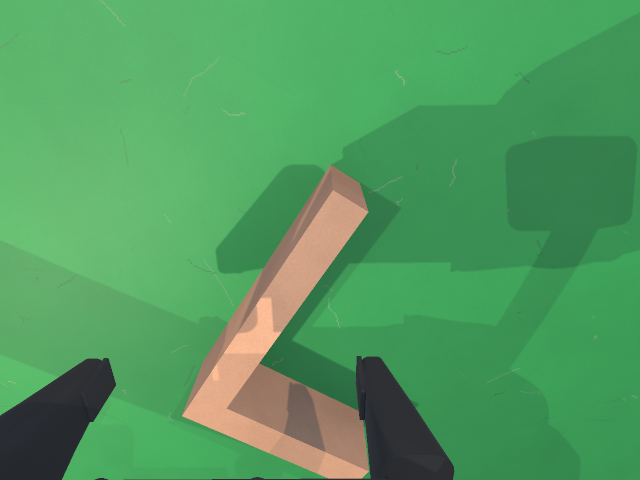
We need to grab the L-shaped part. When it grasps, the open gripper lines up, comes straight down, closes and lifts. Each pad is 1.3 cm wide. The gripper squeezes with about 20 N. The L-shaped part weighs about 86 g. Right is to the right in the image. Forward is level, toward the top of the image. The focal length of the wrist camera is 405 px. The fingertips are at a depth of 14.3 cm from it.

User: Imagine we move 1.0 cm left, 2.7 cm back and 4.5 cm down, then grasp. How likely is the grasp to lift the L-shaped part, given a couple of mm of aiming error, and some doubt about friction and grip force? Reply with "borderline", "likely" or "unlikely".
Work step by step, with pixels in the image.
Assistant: Open fingertips: [147, 348] and [326, 347]
Their height above the table: 0.6 cm
Way in: clear.
The fingers overlap it by 2.8 cm from their tips.
Width at the pads: 2.4 cm
Once gripped, the pads press on it head-on.
Weight: about 86 g
Center of mass: [279, 351], 2.6 cm horizontally from the middle of where it's gripped
The pads can hold that.
Answer: likely
